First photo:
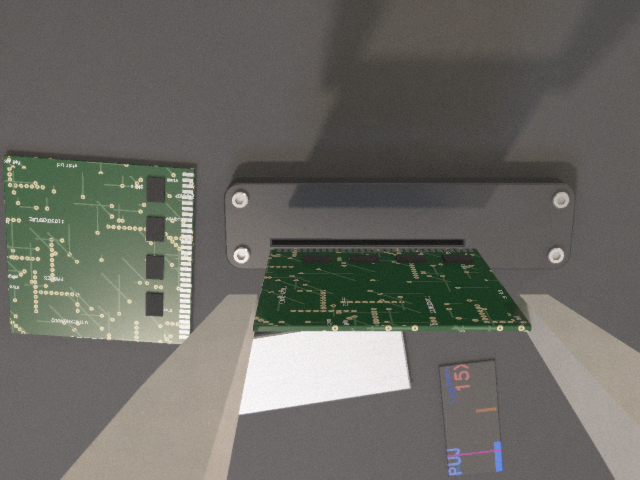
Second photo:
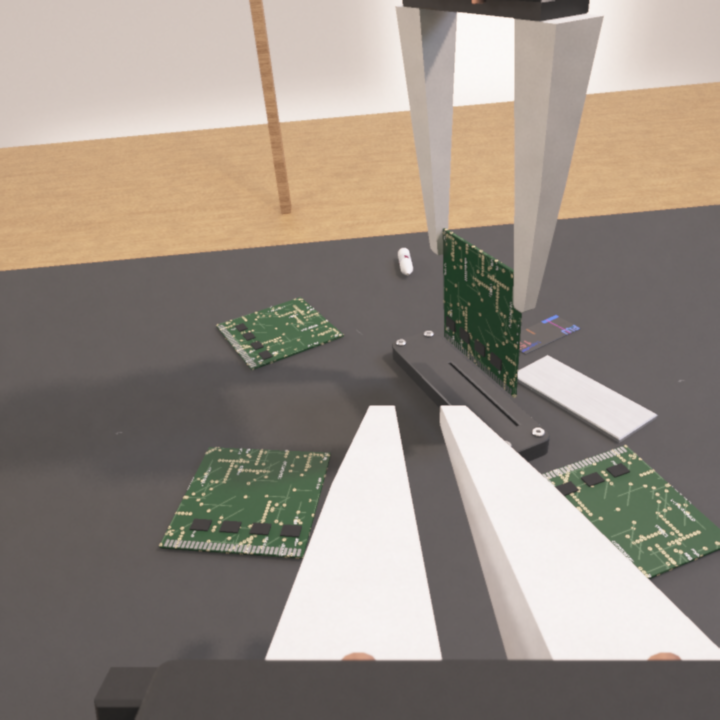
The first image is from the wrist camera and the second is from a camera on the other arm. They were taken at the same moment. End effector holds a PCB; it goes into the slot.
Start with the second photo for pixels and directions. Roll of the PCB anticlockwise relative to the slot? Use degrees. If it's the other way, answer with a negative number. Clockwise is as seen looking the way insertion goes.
0

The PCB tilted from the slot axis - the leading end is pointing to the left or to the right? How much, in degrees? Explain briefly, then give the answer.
Leading end at [477, 365]
50 mm back along its center line: [479, 279]
If it were straight, that would be at [480, 279]
The difference has a component of 1.0 px to the left
At about 2.13 px/mm, that's 1.0 / 2.13 = 0.5 mm
Its rear end leans asin(0.5 / 50) = 1° that way, so its leading end points to the right
So: 1° right

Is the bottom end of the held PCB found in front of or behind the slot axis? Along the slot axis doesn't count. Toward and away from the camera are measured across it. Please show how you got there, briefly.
The second photo: leading end at [477, 365], slot at [481, 391]
The first photo: leading end at [373, 250], slot at [367, 242]
Let g be the gap along the axis, d the offset away from the second photo's camera, and s the offset to the right in the second photo
s ≈ -2.4 mm
In the second photo it looks 13.5 mm out along the axis: 0.8 g + 0.6 d = 13.5
In the first photo it looks 1.2 mm across the axis (right is positive): 0.68 d - 0.73 s = 1.2
Solving: g = 17.5 mm, d = -0.8 mm
So: In front

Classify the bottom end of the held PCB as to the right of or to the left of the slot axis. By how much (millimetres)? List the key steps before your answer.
Leading end at [477, 365], slot at [481, 391]
Gap along the axis ≈ 17.5 mm
Pushed straight in, it lands at [476, 391]
Its miss has a component of 4.5 px to the left
Scale that way ≈ 1.89 px/mm
Offset = 4.5 / 1.89 = 2.4 mm
So: 2.4 mm left

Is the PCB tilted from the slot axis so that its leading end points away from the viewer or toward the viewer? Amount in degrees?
0°
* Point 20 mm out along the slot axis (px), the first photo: [371, 260]
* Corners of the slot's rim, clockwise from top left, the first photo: [274, 239], [461, 239], [461, 245], [274, 245]
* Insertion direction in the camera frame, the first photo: [0.00, -0.28, 0.96]
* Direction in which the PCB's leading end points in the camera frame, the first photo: [0.00, -0.27, 0.96]
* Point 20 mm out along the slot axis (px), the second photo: [482, 360]
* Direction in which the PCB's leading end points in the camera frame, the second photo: [0.09, 0.83, 0.56]
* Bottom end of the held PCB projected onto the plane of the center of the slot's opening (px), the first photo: [369, 235]
